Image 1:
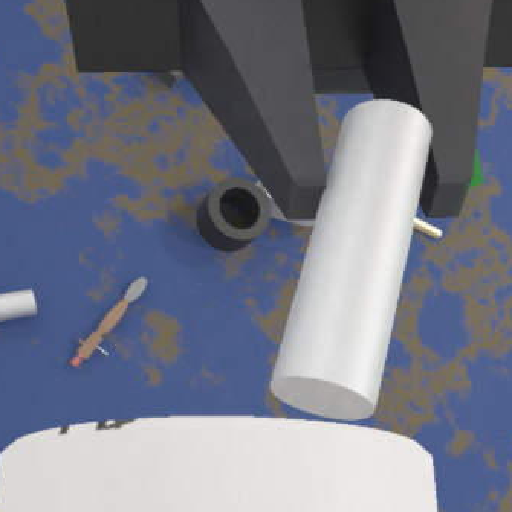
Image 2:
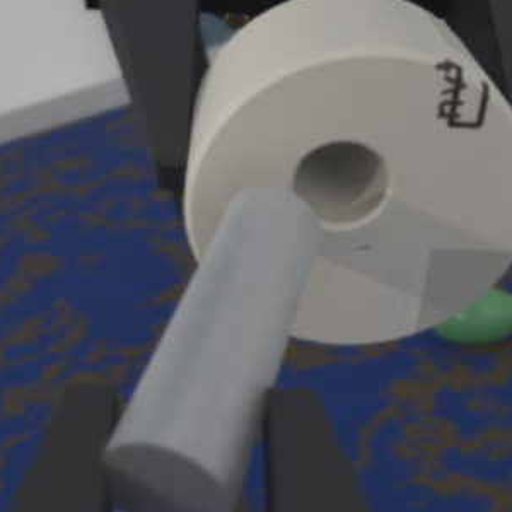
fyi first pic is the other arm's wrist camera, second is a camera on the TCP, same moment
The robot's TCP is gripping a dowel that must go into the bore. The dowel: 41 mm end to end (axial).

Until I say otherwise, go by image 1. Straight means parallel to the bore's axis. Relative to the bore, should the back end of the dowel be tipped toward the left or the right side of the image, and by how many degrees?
Toward the left side, 15 degrees
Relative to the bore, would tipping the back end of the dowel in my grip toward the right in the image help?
No
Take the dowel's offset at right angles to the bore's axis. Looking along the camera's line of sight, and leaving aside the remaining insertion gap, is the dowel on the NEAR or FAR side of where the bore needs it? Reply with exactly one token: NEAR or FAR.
FAR
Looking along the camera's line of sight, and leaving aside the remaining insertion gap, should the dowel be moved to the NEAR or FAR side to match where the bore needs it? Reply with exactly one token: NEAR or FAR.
NEAR
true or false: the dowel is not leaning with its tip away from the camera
true
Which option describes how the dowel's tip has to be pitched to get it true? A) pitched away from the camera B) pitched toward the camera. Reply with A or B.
A
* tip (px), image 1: (321, 399)
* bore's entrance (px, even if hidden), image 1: (243, 452)
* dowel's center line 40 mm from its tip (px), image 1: (384, 139)
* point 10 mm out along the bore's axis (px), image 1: (242, 366)
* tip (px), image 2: (272, 226)
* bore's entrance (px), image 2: (340, 186)
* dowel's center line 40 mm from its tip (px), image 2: (169, 478)
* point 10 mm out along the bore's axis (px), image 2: (350, 226)
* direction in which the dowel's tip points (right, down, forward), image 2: [0.32, -0.52, 0.80]
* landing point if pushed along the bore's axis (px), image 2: (270, 200)
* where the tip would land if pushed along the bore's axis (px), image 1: (323, 456)
